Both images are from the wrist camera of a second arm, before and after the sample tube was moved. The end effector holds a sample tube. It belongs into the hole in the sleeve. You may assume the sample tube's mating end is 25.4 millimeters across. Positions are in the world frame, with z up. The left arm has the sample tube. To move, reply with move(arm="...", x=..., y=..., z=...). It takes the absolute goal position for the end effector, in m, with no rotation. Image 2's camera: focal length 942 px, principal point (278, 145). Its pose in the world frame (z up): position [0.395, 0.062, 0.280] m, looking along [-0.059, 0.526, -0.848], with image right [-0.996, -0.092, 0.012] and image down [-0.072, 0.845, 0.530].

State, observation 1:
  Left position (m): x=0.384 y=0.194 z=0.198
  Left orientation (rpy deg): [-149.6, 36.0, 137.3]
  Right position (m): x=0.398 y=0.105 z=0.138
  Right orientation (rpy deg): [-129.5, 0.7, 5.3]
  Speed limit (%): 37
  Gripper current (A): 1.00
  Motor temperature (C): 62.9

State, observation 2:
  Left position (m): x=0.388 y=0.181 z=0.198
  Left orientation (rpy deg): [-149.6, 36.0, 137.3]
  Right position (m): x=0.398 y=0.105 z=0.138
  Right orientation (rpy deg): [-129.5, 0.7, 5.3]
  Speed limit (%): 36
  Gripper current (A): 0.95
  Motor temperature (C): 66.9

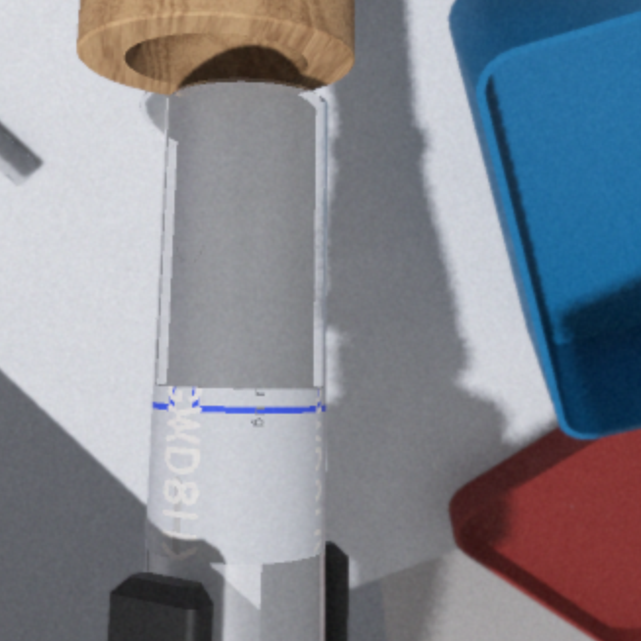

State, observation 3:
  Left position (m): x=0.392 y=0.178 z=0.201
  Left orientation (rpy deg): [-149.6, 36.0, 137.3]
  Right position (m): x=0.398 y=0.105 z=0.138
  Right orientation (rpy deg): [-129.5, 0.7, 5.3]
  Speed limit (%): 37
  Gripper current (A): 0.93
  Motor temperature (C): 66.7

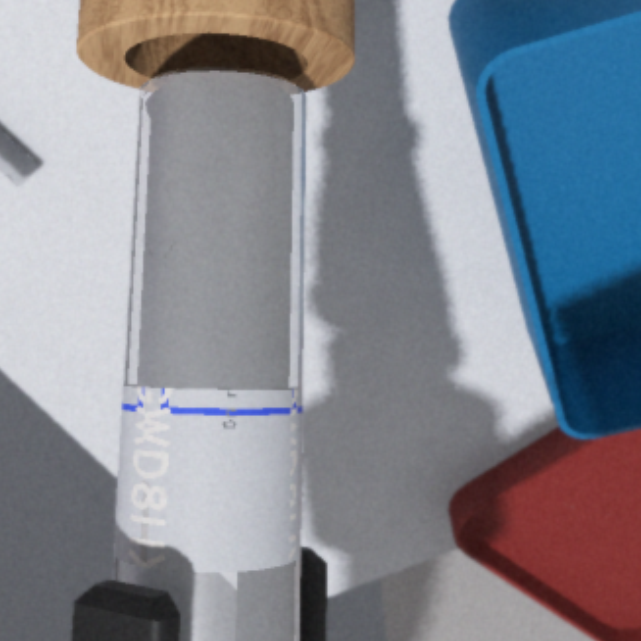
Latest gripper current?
0.93 A
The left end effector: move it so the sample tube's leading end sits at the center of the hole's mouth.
move(arm="left", x=0.393, y=0.173, z=0.203)
